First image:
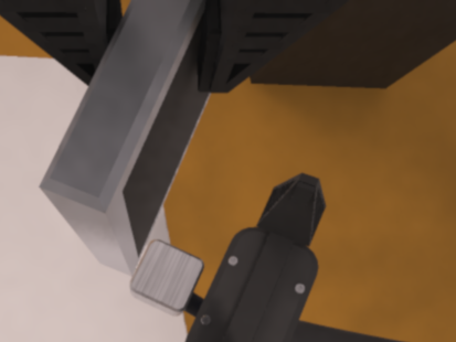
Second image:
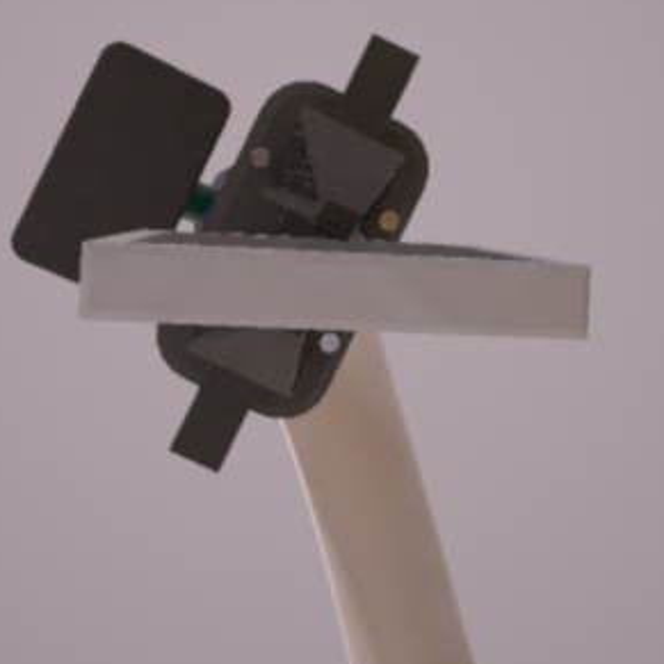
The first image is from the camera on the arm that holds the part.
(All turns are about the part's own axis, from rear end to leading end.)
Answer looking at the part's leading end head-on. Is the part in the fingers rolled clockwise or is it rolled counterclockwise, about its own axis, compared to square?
counterclockwise
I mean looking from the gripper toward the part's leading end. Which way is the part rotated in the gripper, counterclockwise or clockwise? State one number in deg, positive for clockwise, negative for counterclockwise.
23.2
